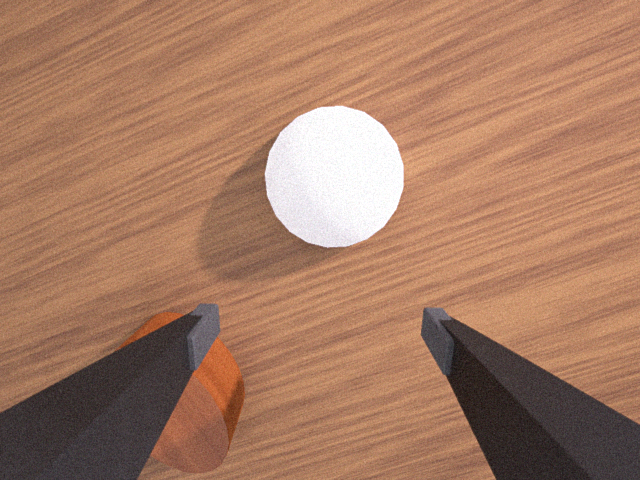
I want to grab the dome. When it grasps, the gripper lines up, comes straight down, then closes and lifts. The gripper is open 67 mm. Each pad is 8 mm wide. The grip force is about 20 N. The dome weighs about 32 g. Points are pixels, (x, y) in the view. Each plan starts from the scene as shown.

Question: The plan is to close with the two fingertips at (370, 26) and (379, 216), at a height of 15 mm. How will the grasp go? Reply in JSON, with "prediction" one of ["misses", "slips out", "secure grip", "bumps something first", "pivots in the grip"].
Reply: {"prediction": "bumps something first"}

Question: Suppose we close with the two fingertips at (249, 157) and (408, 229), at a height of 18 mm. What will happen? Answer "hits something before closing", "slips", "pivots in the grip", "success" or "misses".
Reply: slips
